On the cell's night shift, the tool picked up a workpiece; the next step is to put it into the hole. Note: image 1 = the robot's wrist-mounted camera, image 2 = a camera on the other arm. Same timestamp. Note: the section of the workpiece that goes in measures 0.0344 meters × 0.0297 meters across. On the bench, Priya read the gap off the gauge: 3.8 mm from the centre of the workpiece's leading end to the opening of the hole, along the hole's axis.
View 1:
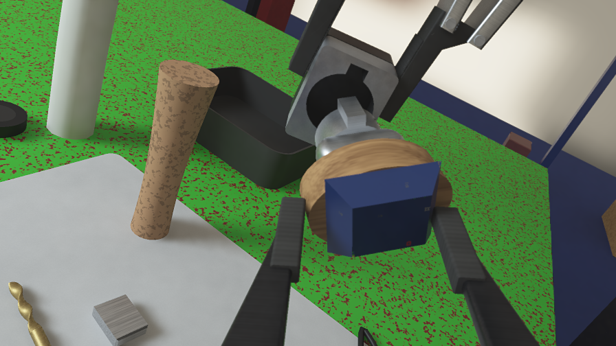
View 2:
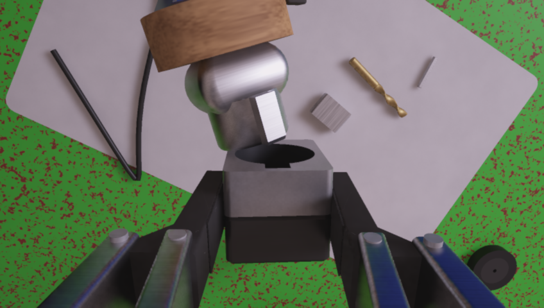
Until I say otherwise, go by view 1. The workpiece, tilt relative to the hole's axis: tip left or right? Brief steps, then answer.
Tip at [345, 133]
50 mm back along its center line: [379, 204]
If it were straight, that would be at [347, 194]
The difference has a component of 32.7 px right
At about 2.73 px/mm, that's 32.7 / 2.73 = 12.0 mm
Its back end leans asin(12.0 / 50) = 14° that way, so its tip points left
Answer: left
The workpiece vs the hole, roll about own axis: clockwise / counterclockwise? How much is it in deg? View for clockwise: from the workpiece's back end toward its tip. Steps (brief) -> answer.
Across its tip, its midline runs from [316, 138] to [375, 129]
Matched to the hole, that would run from [318, 126] to [371, 141]
So it's rolled about 27° counterclockwise
Answer: 27° counterclockwise
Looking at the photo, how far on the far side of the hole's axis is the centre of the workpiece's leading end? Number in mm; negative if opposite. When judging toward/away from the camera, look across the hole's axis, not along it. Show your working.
View 1: tip at [345, 133], hole at [339, 106]
View 2: tip at [254, 138], hole at [274, 152]
Let g be the gap along the axis, d the offset away from view 1's camera, and s the offset to the right in view 1
s ≈ 2.6 mm
In view 1 it looks 12.5 mm out along the axis: 0.39 g + 0.92 d - 0.01 s = 12.5
In view 2 it looks 6.0 mm out along the axis: 0.97 g + 0.22 d - 0.12 s = 6.0
Solving: g = 3.8 mm, d = 12.0 mm
Answer: +12.0
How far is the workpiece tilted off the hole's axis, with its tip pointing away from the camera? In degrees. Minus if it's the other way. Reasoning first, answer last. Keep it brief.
Tip at [345, 133]
50 mm back along its center line: [379, 204]
If it were straight, that would be at [347, 194]
The difference has a component of 12.2 px away from the camera
At about 2.24 px/mm, that's 12.2 / 2.24 = 5.4 mm
Its back end leans asin(5.4 / 50) = 6° that way, so its tip points towards the camera
Answer: -6
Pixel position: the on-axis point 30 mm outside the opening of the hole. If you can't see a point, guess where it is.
[339, 136]
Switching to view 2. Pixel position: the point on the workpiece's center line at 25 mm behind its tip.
[236, 77]
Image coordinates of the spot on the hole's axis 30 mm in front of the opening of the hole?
[274, 72]
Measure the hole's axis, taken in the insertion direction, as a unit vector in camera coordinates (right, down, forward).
[0.00, 0.97, 0.25]
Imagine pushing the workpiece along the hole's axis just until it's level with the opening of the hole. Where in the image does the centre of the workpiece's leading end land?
[254, 147]
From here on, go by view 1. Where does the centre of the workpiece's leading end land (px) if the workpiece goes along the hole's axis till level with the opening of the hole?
[345, 130]
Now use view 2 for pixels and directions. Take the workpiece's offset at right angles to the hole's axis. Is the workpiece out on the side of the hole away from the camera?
Yes
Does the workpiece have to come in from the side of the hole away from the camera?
Yes
